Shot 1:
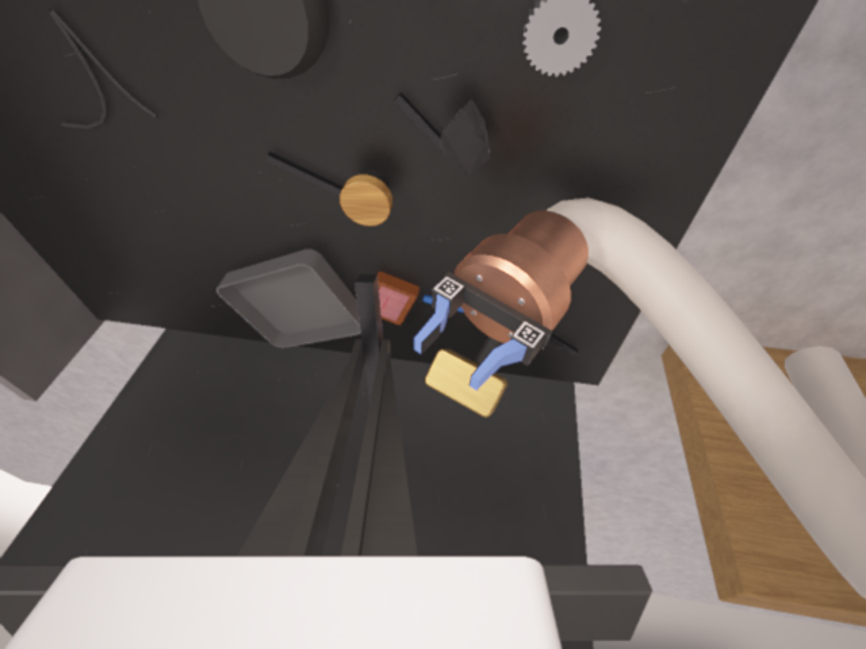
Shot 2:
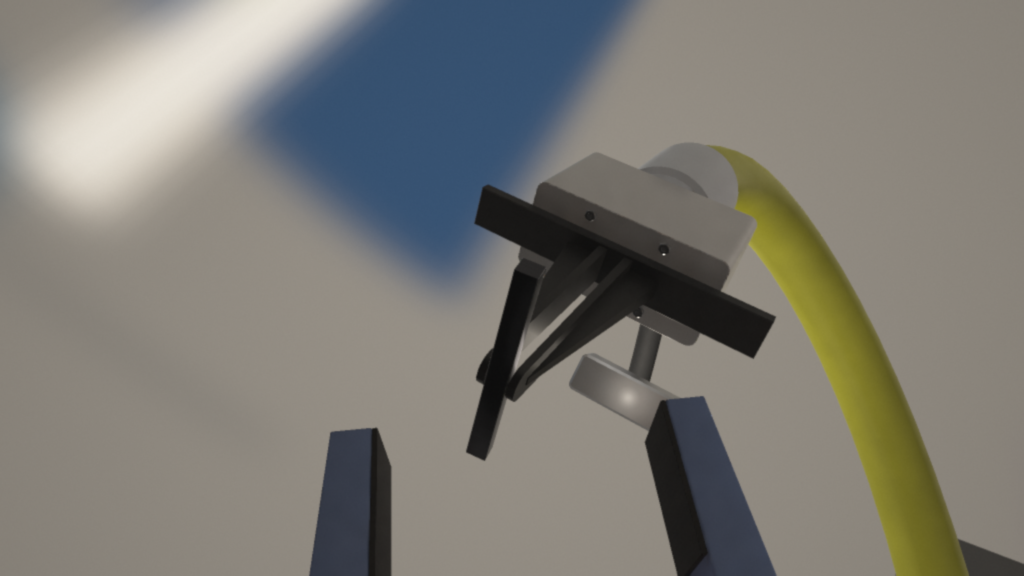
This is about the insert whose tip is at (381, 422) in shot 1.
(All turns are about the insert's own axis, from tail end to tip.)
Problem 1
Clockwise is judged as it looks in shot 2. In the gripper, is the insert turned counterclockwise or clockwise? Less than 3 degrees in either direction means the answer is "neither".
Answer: Counterclockwise
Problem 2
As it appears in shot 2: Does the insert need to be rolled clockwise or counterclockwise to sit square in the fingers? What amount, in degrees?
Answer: 9 degrees clockwise
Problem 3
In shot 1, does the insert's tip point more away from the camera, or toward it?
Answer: Away
